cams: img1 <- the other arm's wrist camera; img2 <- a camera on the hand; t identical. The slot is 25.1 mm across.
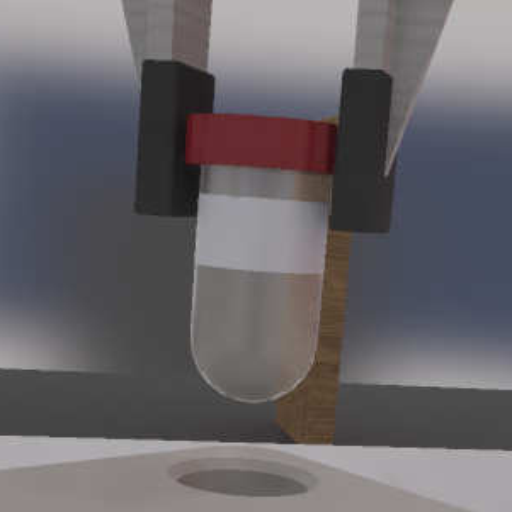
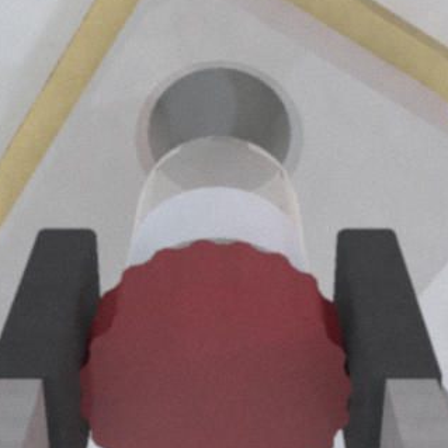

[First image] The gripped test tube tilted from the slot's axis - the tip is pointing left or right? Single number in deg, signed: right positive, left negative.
0
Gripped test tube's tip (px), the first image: (249, 400)
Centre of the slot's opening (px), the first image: (243, 475)
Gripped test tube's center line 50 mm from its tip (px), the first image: (269, 126)
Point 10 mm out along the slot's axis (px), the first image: (247, 424)
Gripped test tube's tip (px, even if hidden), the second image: (218, 179)
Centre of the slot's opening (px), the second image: (219, 139)
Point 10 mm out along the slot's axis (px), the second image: (218, 166)
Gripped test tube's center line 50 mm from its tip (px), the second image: (215, 394)
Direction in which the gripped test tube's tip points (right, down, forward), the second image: [0.00, -0.40, 0.92]
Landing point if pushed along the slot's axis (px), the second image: (219, 139)
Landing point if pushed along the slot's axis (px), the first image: (243, 475)
